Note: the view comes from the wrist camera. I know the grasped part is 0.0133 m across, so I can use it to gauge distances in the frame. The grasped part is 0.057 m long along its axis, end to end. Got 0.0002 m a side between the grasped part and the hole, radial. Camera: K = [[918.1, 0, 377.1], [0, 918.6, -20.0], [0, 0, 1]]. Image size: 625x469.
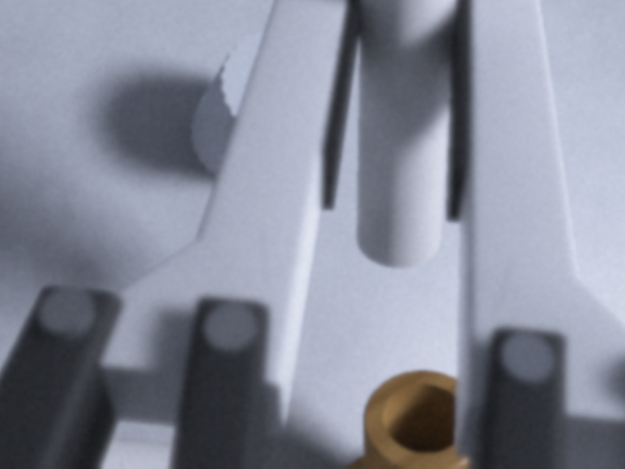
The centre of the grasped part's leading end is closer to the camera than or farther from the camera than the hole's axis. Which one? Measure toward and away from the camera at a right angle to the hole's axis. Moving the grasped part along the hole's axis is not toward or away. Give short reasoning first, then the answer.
Leading end at (398, 238), hole at (424, 417)
Gap along the axis ≈ 30.5 mm
Pushed straight in, it lands at (397, 378)
Its miss has a component of 37.7 px farther from the camera
Scale that way ≈ 4.88 px/mm
Offset = 37.7 / 4.88 = 7.7 mm
Answer: Farther
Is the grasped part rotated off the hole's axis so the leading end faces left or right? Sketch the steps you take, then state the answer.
Leading end at (398, 238)
30 mm back along its center line: (404, 77)
If it were straight, that would be at (398, 74)
The difference has a component of 6.5 px right
At about 6.89 px/mm, that's 6.5 / 6.89 = 0.9 mm
Its rear end leans asin(0.9 / 30) = 2° that way, so its leading end points left
Answer: Left
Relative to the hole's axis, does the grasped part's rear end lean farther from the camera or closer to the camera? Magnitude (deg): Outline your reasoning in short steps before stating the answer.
If it were straight, the grasped part would be seen about 50° from end-on
It's seen about 48° from end-on
Its rear end leans 50 - 48 = 2° closer to the camera, so its leading end points farther from the camera
Answer: Closer, 2 degrees
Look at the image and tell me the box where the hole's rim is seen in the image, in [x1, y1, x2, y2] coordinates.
[383, 383, 466, 453]
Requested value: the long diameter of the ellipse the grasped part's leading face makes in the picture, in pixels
83 px
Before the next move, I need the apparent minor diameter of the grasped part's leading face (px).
57 px
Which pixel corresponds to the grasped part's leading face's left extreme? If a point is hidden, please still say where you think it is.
(356, 236)
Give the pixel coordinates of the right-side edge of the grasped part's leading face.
(439, 240)
